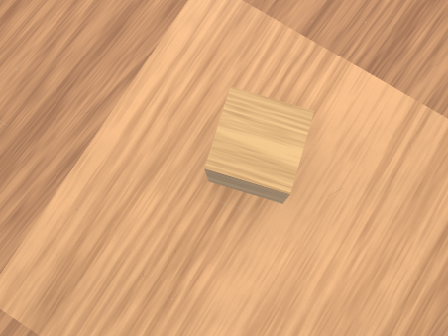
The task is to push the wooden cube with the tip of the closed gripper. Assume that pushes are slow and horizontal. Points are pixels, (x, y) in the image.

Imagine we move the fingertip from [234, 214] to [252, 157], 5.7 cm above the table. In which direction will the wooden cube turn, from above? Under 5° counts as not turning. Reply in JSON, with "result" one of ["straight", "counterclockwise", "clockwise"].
{"result": "straight"}
